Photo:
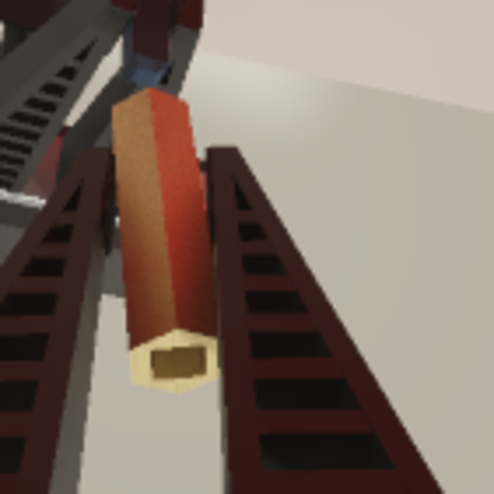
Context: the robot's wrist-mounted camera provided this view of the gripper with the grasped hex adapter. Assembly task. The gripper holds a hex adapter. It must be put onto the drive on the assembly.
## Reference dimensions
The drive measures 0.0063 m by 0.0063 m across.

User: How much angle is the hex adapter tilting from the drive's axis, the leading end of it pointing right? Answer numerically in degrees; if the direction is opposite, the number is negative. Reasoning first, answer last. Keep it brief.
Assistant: Leading end at (150, 120)
30 mm back along its center line: (167, 264)
If it were straight, that would be at (146, 287)
The difference has a component of 19.3 px right
At about 7.33 px/mm, that's 19.3 / 7.33 = 2.6 mm
Its rear end leans asin(2.6 / 30) = 5° that way, so its leading end points left
Answer: -5
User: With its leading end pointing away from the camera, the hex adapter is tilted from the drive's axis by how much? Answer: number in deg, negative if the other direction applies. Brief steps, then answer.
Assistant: If it were straight, the hex adapter would be seen about 50° from end-on
It's seen about 40° from end-on
Its rear end leans 50 - 40 = 10° towards the camera, so its leading end points away from the camera
Answer: +10
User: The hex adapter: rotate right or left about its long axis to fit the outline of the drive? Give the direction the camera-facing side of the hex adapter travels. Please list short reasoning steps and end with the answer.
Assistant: Across its leading end, its midline runs from (113, 123) to (188, 117)
Matched to the drive, that would run from (115, 110) to (184, 129)
So it's rolled about 26° left
Answer: right
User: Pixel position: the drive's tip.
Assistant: (144, 77)
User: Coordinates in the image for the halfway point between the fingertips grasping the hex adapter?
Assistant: (161, 169)
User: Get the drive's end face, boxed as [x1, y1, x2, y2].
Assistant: [123, 63, 165, 91]
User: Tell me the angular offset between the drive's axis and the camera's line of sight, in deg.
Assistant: 48°
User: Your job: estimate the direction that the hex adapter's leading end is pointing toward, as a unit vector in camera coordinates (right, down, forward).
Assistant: [-0.10, -0.71, 0.70]
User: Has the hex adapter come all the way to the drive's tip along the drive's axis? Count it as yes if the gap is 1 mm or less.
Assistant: no
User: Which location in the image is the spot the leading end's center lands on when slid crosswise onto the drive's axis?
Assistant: (142, 117)
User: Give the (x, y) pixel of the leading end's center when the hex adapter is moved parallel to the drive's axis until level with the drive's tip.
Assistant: (151, 80)
